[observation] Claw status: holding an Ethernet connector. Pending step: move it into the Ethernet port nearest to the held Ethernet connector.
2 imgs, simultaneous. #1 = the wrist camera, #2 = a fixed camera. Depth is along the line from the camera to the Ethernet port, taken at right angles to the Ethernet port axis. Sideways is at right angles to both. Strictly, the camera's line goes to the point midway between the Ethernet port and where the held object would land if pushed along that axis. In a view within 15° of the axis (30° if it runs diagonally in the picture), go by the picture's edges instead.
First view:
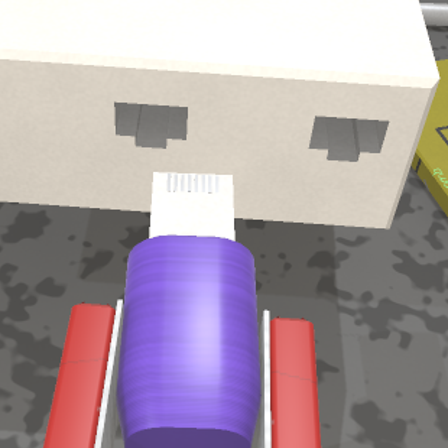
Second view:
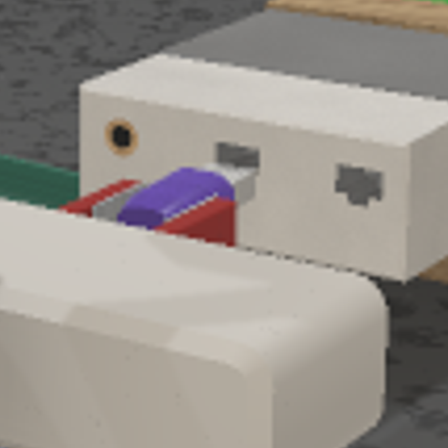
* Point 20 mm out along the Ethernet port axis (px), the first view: (138, 207)
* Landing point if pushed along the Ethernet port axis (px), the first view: (197, 124)
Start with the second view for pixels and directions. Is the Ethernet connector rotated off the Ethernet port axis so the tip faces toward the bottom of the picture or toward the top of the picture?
Up
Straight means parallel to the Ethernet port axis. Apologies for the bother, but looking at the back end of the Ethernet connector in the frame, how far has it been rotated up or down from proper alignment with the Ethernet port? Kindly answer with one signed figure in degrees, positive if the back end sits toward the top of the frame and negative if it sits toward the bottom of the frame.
-3°
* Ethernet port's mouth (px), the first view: (151, 121)
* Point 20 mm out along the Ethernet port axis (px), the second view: (193, 179)
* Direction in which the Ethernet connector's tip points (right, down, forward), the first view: [0.02, -0.75, 0.66]
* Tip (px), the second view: (233, 179)
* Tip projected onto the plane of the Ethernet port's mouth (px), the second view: (264, 164)
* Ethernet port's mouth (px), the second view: (236, 159)
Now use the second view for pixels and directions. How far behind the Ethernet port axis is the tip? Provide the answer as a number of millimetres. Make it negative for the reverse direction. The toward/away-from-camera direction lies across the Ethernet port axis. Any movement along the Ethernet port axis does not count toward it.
-6.5
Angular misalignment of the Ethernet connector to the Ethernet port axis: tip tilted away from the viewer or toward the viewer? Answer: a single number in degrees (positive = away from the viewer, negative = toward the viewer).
1
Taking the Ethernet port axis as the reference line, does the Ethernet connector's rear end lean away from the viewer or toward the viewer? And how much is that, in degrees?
1° toward
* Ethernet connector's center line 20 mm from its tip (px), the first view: (190, 295)
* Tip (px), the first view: (192, 188)
